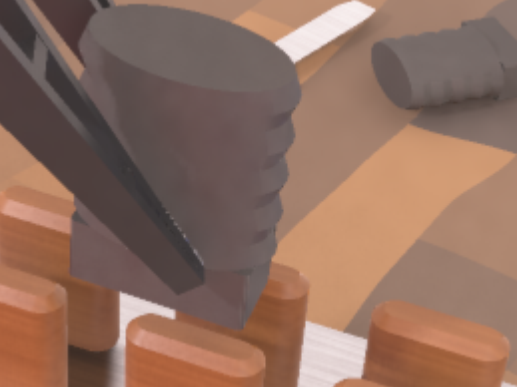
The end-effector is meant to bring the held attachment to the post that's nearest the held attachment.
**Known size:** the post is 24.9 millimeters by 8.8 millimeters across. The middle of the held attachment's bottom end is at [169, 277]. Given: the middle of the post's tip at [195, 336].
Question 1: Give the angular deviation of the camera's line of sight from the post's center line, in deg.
48°

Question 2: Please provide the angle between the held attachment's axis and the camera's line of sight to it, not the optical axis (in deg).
47°

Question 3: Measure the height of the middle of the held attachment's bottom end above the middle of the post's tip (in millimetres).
11.2 mm

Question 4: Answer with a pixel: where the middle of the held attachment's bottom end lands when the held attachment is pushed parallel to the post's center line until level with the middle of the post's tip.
[167, 328]

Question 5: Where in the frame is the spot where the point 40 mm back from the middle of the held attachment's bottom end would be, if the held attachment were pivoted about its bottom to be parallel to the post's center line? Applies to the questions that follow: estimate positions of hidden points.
[178, 68]

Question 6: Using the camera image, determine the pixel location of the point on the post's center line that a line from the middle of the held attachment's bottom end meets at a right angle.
[198, 285]

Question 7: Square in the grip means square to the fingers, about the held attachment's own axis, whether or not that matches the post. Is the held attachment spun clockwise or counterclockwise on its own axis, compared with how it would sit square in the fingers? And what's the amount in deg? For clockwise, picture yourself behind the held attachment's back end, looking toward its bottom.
Clockwise, 21°

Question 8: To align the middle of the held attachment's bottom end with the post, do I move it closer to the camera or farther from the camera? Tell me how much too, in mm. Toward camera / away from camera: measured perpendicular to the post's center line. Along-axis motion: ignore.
Closer, 1.7 mm

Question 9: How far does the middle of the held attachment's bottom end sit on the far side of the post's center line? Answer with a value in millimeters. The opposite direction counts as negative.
1.7

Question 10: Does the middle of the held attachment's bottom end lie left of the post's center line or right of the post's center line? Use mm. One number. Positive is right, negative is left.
-4.9

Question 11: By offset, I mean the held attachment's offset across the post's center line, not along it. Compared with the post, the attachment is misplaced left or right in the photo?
Left

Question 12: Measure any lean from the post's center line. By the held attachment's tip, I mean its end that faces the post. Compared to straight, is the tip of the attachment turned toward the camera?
No

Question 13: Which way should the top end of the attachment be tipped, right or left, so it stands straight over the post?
It should be tipped left.

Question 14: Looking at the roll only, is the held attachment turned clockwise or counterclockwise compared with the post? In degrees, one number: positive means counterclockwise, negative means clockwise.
2

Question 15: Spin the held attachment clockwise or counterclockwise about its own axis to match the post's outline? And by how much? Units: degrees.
Clockwise, 2°

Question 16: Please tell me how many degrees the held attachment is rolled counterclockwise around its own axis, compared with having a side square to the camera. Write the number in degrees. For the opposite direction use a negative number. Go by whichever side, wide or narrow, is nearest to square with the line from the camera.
-18

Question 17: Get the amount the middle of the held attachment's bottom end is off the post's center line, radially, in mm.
5.1 mm

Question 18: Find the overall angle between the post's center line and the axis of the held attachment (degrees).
4°
